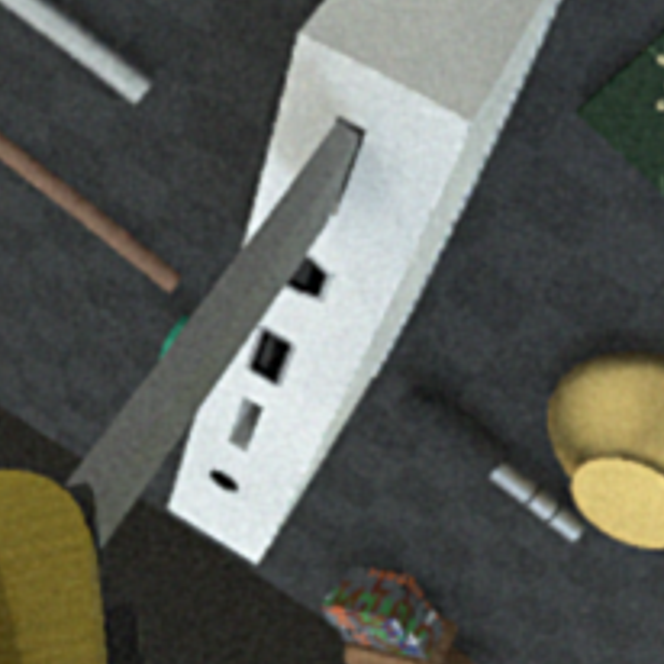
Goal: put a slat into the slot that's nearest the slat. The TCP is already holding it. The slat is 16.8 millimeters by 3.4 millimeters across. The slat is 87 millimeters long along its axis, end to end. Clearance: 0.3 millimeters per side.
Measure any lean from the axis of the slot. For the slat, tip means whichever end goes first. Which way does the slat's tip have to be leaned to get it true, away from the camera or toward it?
Toward

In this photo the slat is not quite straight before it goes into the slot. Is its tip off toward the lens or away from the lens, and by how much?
Away from the lens, 5°

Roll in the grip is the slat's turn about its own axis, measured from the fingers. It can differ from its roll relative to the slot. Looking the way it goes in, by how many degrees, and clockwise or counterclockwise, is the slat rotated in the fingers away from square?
It's rotated 25° clockwise away from square.
